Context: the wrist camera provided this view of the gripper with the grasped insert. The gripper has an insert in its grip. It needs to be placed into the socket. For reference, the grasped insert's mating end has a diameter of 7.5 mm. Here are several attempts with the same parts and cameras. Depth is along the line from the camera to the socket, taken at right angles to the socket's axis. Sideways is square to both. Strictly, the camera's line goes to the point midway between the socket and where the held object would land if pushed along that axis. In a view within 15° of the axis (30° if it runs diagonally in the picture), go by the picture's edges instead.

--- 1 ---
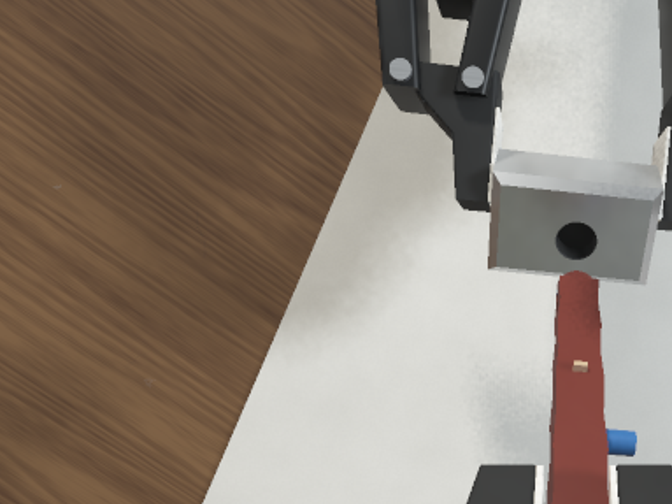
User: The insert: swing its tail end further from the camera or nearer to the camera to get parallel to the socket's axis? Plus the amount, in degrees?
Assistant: 0 degrees
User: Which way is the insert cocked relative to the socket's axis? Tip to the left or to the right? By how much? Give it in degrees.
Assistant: 0 degrees
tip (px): (576, 286)
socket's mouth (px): (576, 241)
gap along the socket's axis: 2.00 cm

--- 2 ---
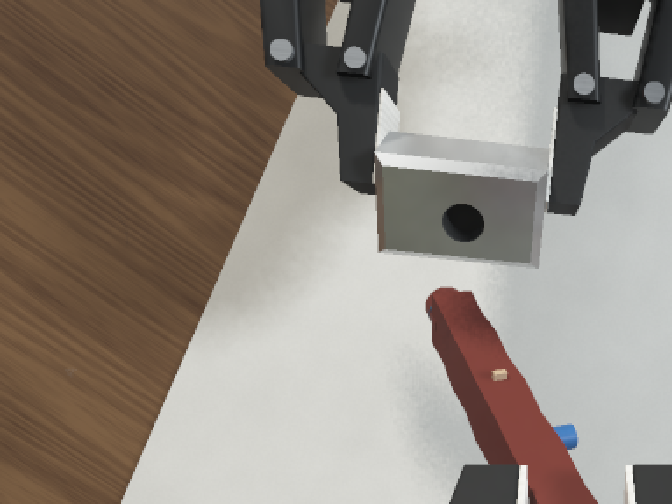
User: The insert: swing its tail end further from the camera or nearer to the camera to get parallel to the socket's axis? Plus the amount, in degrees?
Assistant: 9 degrees further
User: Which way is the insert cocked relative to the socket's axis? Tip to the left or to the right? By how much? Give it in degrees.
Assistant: 21 degrees left
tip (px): (444, 303)
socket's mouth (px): (463, 223)
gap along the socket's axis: 2.60 cm

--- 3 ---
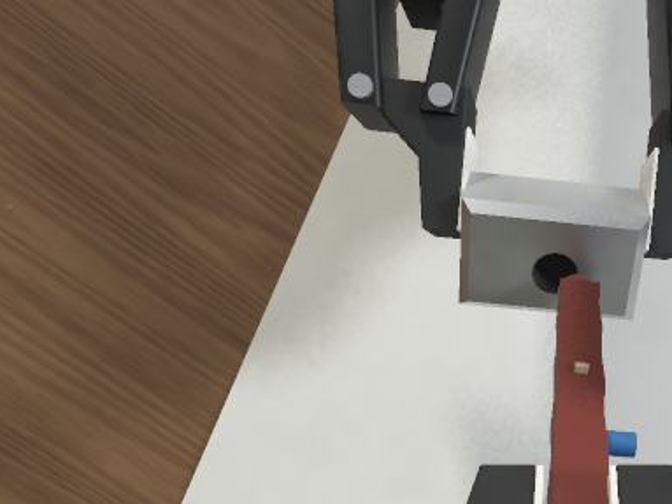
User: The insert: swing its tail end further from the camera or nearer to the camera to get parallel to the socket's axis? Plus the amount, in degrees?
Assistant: 0 degrees
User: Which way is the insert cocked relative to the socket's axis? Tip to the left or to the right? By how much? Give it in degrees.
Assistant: 0 degrees
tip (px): (577, 290)
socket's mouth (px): (554, 273)
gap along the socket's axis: 0.37 cm

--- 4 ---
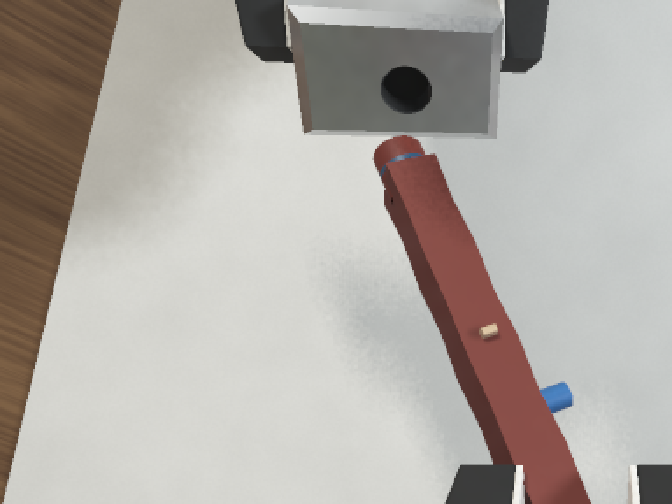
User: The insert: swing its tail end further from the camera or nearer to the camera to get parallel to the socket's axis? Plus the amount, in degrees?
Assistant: 24 degrees nearer
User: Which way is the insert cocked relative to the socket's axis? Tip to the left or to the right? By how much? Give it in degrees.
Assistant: 17 degrees left
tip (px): (396, 151)
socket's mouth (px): (406, 90)
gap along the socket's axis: 2.83 cm

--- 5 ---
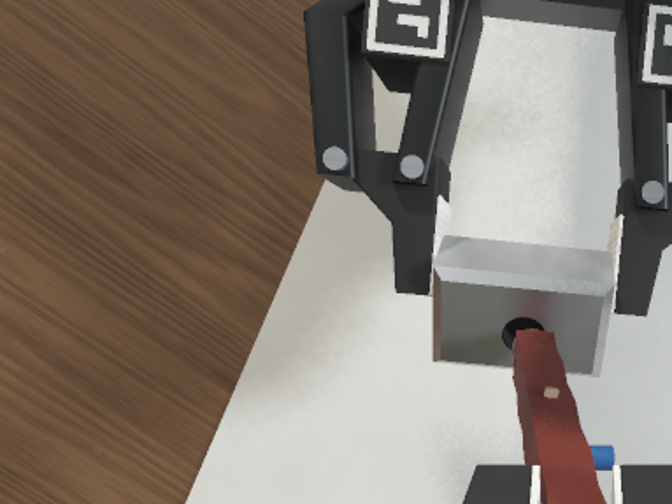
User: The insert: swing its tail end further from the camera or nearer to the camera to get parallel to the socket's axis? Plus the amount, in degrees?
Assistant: 13 degrees further
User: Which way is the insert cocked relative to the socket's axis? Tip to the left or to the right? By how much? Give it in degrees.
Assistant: 6 degrees left
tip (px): (530, 345)
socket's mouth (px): (523, 335)
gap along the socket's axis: 0.38 cm

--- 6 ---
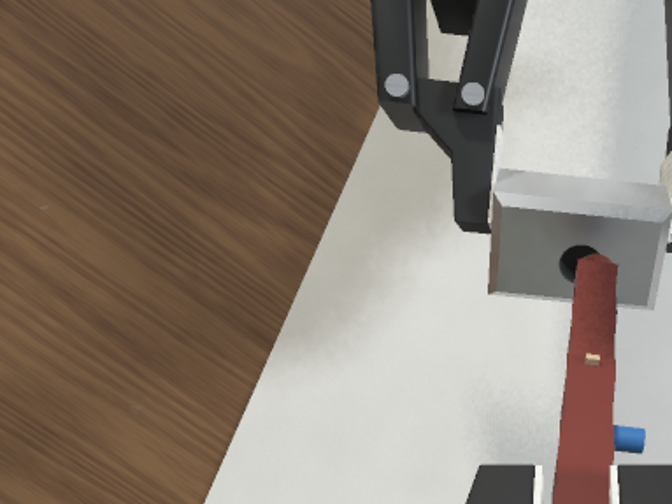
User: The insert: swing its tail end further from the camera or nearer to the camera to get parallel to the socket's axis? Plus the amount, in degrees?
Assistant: 5 degrees nearer
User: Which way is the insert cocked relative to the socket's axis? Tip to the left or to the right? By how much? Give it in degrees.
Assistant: 4 degrees right
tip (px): (595, 270)
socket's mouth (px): (580, 264)
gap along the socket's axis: 1.08 cm
